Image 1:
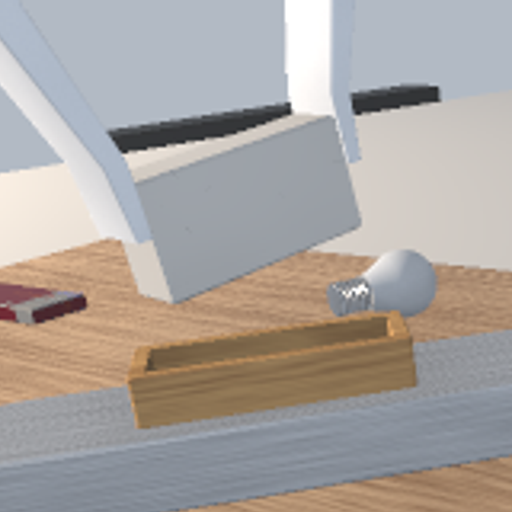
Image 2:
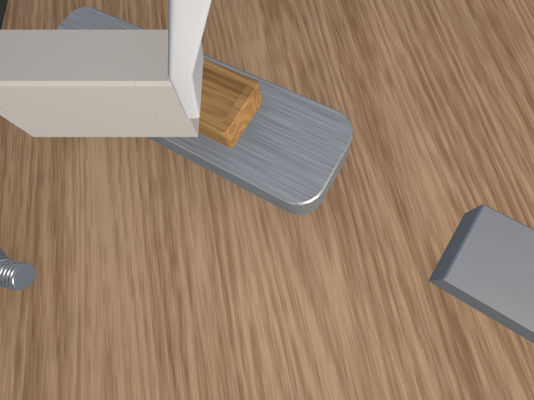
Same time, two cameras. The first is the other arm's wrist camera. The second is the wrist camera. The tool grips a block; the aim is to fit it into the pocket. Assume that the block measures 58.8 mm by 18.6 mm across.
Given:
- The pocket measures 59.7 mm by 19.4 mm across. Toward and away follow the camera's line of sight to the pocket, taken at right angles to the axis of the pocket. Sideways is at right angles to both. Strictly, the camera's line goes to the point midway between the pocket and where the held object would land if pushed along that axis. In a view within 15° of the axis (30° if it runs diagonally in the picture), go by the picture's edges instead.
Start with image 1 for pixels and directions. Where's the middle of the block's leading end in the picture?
(255,261)
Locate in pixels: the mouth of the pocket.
(270,342)
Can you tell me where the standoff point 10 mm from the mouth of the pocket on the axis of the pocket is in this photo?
(264,303)
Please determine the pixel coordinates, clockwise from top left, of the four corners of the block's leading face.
(145,296), (324,223), (358,228), (176,305)
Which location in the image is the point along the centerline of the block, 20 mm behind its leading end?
(233,188)
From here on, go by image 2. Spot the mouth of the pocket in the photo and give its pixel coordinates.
(176,77)
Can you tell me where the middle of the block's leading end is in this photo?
(120,115)
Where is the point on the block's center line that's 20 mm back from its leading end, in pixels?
(91,81)
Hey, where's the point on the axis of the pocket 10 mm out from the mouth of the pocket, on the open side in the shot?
(166,61)
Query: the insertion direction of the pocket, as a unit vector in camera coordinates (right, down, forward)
[0.13, 0.28, 0.95]
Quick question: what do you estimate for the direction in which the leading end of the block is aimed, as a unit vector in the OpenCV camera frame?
[0.00, 0.27, 0.96]
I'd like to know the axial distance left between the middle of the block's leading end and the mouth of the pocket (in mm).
14.4
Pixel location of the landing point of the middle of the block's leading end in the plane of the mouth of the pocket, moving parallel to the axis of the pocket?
(140,133)
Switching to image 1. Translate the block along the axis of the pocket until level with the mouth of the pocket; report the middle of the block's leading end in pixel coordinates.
(264,313)
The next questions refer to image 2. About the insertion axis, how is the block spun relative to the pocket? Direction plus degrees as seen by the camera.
CCW 30°
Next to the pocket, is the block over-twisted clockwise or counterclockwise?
counterclockwise
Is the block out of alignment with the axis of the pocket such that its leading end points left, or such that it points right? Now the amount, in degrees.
5 degrees left
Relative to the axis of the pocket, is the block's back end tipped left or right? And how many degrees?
5 degrees right
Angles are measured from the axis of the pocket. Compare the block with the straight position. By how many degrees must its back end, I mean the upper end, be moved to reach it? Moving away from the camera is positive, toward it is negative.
+5°
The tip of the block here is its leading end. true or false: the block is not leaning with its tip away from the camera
false
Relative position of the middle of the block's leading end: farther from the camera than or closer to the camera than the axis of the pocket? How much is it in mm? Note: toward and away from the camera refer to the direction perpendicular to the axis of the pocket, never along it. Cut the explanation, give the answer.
11.8 mm closer
